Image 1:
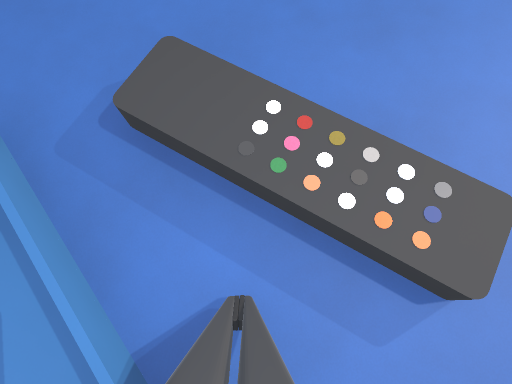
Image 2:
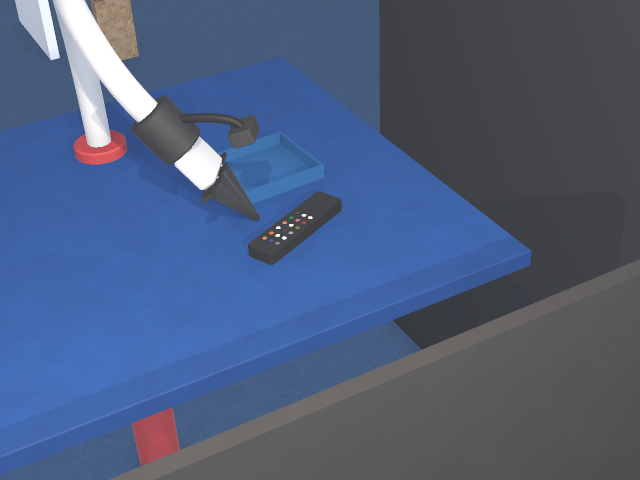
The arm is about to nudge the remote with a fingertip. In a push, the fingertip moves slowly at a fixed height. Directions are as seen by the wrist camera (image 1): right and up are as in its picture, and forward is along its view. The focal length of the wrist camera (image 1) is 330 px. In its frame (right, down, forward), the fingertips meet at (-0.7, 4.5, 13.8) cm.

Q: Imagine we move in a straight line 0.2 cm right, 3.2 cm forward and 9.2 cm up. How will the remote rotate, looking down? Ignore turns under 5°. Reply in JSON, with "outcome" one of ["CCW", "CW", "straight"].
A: {"outcome": "CW"}
